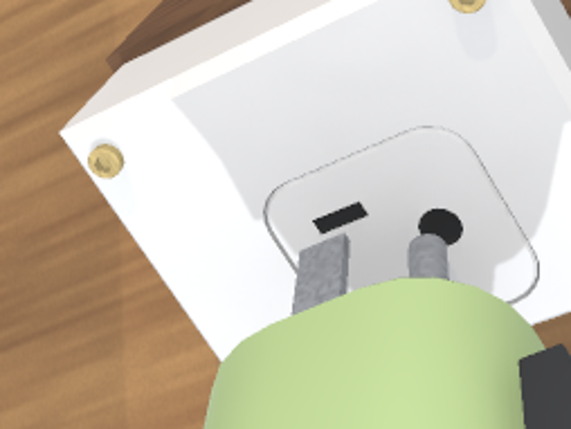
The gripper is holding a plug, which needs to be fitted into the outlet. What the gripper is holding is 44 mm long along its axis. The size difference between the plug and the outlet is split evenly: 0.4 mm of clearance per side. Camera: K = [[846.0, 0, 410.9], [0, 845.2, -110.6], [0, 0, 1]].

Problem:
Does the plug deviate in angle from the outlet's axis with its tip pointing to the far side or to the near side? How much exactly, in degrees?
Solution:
Near side, 5 degrees

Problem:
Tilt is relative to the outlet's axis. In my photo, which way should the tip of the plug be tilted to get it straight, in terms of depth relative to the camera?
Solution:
Away from the camera

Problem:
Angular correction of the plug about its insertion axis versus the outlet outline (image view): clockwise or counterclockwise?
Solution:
counterclockwise

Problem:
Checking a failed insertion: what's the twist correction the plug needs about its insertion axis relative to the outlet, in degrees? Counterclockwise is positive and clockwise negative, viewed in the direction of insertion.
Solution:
2°

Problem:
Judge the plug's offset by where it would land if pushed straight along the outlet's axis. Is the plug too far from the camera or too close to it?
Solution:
Too far from the camera, by 2.3 mm.

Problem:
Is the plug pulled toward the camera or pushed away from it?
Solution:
pushed

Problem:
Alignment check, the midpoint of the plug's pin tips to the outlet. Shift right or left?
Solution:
Right

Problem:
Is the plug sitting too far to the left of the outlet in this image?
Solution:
Yes

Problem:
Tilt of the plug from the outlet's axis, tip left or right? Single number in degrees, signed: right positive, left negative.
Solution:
-9

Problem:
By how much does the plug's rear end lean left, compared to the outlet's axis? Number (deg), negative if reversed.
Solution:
-9
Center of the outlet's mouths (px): (399, 243)
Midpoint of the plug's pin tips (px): (385, 262)
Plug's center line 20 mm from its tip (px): (383, 415)
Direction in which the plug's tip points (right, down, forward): [-0.02, -0.39, 0.92]
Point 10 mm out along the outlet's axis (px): (387, 302)
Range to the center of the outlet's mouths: 11.6 cm
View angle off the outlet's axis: 40 degrees
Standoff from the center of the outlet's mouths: 1.1 mm
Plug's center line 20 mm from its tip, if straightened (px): (355, 397)
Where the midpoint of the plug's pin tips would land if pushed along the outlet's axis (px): (387, 256)
